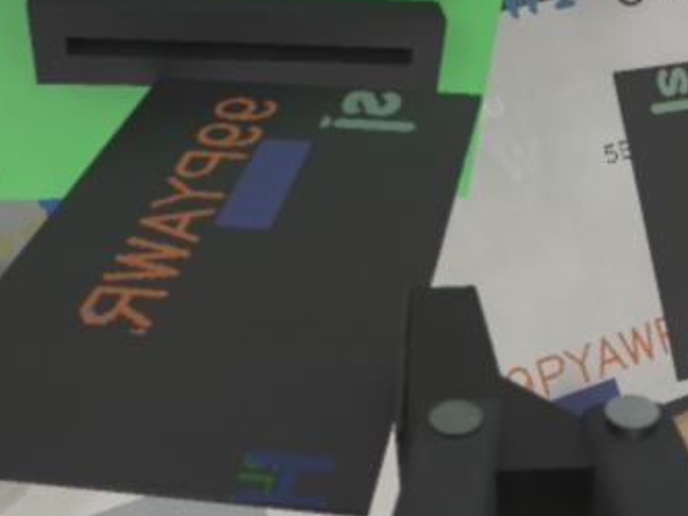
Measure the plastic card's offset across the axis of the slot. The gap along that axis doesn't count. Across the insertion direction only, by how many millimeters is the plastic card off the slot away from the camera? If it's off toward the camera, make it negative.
+3 mm
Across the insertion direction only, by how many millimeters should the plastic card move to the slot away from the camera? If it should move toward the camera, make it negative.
-3 mm
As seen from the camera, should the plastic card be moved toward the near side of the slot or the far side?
near
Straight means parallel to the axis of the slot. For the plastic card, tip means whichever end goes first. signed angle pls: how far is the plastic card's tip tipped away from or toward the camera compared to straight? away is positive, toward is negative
+4°
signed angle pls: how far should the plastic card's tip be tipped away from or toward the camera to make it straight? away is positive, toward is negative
-4°
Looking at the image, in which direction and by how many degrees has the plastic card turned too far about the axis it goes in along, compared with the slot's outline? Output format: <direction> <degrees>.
counterclockwise 9
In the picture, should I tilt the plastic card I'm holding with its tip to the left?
Yes
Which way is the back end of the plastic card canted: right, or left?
It's canted left.
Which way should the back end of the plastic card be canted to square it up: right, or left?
It should be canted right.
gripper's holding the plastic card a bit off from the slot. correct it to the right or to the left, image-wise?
to the left
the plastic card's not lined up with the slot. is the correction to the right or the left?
to the left
